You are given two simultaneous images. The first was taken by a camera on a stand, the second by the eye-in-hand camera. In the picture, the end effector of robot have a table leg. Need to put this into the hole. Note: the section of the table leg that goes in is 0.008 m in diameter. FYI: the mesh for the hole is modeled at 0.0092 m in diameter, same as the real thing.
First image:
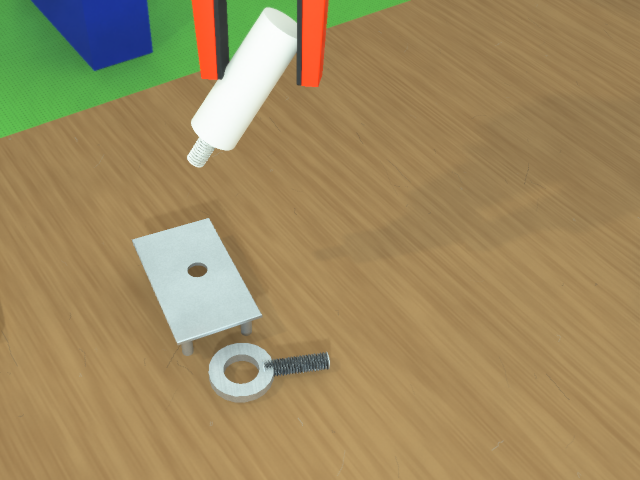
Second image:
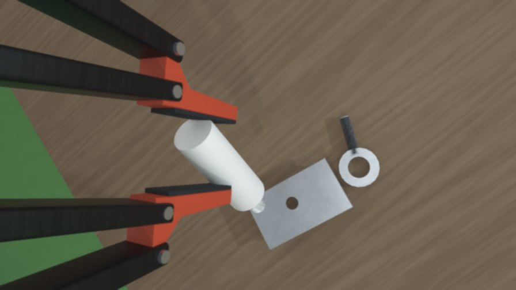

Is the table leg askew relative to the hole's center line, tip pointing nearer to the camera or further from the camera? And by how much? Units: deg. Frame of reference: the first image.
nearer, 4°
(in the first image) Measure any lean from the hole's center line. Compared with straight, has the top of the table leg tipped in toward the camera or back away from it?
It has tipped 4 degrees back away from the camera.
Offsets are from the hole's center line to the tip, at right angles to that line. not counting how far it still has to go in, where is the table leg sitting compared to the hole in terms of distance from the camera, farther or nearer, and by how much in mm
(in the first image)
farther, 7.1 mm
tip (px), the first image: [195, 161]
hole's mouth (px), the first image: [197, 269]
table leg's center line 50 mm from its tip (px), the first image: [257, 66]
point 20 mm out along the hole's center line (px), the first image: [194, 238]
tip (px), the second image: [258, 206]
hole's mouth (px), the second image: [292, 203]
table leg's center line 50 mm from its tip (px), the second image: [215, 158]
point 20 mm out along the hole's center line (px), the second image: [286, 205]
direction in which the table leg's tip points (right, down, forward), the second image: [0.40, 0.58, 0.71]
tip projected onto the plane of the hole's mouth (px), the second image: [281, 201]
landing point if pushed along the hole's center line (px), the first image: [202, 258]
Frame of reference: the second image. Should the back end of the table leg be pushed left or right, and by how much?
Right, 9°
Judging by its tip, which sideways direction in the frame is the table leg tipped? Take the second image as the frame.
Right
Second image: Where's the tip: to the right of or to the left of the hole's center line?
left
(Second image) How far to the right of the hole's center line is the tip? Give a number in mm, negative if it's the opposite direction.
-7.6
